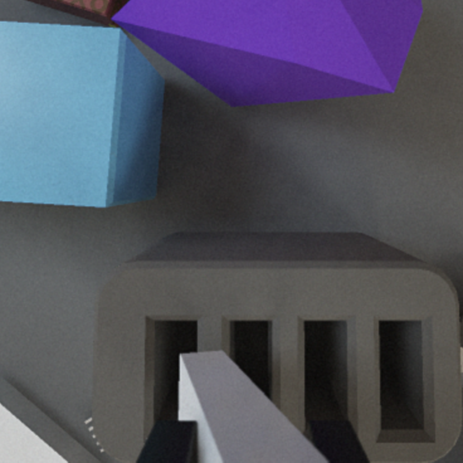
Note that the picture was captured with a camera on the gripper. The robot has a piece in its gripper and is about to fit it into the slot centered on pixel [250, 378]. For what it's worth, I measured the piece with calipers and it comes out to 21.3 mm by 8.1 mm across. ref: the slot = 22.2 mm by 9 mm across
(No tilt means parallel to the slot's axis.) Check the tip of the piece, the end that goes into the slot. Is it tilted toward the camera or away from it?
Away from it
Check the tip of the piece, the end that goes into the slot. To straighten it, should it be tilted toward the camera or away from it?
Toward the camera
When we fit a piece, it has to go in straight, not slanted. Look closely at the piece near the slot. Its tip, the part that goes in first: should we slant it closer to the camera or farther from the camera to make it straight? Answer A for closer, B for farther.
A
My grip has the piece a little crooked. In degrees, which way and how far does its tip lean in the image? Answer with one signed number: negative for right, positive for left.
13°
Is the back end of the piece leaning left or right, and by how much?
Right, 13°
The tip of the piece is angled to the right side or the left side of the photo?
It is angled to the left side.
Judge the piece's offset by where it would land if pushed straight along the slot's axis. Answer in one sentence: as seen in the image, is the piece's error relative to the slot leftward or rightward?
Its error is leftward.
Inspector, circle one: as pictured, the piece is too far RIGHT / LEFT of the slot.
Left
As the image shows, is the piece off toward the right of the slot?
No
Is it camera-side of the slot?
No.
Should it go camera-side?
Yes.
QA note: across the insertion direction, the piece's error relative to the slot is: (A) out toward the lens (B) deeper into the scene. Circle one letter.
B
